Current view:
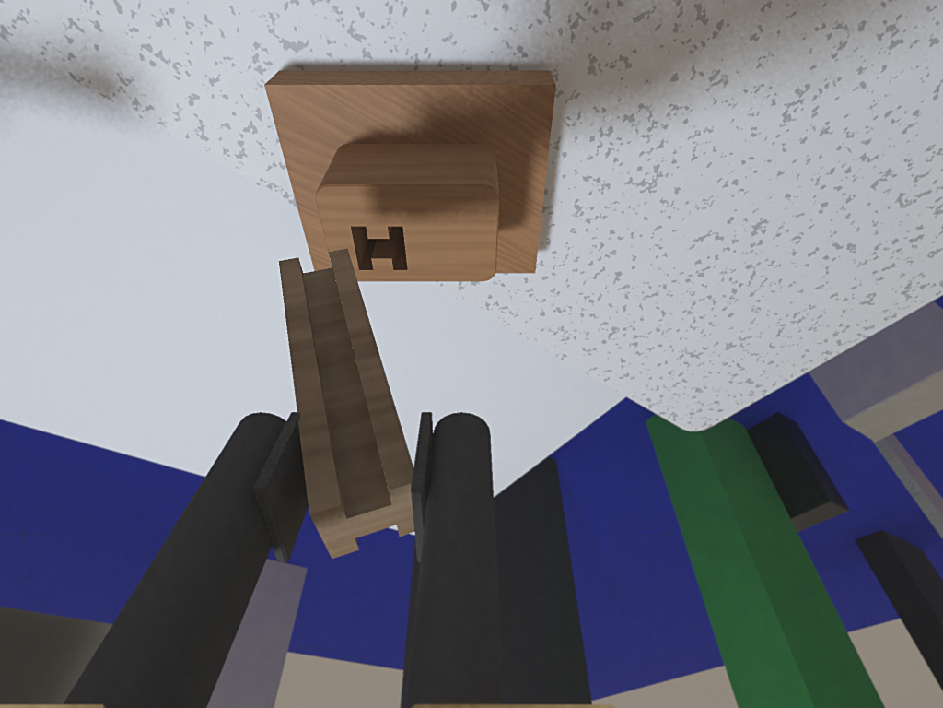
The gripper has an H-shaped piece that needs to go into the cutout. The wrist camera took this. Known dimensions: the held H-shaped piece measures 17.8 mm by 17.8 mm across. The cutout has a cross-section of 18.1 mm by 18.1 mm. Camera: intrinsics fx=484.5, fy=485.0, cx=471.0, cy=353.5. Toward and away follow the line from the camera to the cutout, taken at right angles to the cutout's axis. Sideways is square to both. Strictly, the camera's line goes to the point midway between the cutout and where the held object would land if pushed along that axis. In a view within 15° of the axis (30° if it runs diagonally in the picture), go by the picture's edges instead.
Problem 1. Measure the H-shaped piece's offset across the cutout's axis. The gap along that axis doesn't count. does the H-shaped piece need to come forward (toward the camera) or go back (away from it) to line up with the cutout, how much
back, 10 mm
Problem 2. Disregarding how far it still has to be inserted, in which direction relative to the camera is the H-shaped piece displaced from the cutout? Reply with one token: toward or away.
toward
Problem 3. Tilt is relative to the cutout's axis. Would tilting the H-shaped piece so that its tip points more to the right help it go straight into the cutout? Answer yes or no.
yes
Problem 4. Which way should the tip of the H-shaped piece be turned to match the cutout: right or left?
Right
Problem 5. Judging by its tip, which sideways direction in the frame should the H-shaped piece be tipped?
Right
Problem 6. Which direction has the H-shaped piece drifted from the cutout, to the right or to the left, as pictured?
It has drifted to the left.
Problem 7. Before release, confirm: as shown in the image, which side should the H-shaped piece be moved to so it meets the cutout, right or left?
Right
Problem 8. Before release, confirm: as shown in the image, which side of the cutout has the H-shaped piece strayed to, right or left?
Left
